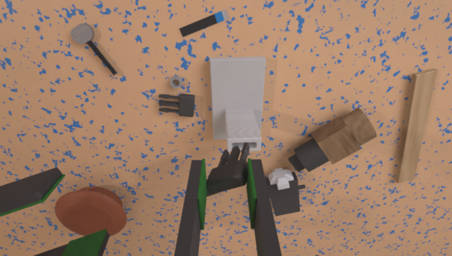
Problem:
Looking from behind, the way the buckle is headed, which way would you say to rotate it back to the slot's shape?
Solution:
Clockwise.
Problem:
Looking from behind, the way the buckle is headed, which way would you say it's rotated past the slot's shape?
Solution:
Counterclockwise.
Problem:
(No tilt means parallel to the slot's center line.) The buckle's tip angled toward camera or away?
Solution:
away
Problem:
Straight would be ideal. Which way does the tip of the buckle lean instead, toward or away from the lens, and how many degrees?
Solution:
Away from the lens, 3°
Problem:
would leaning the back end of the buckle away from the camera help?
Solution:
yes
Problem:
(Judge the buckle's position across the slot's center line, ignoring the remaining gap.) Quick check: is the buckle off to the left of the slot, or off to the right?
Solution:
It's off to the left.
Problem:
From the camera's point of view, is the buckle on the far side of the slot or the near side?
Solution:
The near side
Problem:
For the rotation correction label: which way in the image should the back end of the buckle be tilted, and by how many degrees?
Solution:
Right, 15°
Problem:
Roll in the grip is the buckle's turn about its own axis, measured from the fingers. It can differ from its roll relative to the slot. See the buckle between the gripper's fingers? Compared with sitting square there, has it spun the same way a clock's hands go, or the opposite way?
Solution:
It has spun the opposite way to a clock's hands, by 29°.
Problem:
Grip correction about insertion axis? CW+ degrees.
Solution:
+29°
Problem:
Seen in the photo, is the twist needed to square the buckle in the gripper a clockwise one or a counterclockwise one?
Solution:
It's a clockwise twist.
